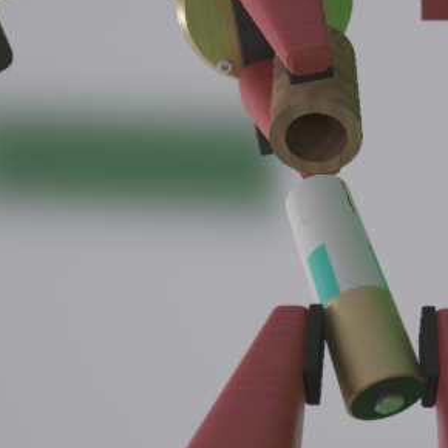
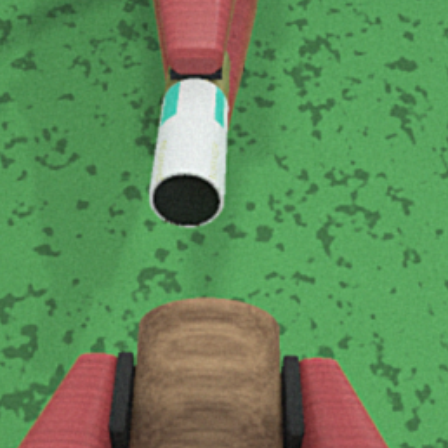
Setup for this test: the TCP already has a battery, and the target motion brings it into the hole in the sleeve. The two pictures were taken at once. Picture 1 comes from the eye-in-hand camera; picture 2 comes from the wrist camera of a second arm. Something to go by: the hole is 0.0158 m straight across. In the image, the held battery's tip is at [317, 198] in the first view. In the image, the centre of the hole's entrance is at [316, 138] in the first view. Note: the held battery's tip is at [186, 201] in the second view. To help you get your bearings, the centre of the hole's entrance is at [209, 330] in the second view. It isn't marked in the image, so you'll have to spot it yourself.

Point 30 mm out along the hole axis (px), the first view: [317, 223]
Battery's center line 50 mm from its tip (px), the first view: [388, 399]
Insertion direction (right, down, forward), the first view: [-0.07, -0.71, 0.70]
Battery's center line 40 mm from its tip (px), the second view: [197, 85]
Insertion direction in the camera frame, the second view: [-0.01, 0.86, -0.51]
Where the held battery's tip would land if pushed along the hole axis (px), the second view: [180, 331]
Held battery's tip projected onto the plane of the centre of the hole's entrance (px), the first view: [316, 122]
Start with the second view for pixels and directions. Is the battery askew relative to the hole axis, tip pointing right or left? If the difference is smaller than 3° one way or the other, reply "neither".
neither
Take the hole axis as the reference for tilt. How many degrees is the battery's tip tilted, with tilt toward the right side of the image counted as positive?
-2°
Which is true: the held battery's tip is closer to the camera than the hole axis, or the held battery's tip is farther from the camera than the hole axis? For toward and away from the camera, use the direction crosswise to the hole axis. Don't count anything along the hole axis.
Farther
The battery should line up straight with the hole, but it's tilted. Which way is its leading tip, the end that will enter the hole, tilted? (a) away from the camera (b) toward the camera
b
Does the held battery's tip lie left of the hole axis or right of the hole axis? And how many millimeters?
Left, 4.9 mm
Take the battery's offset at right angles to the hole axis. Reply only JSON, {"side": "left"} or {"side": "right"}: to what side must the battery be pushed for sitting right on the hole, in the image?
{"side": "right"}
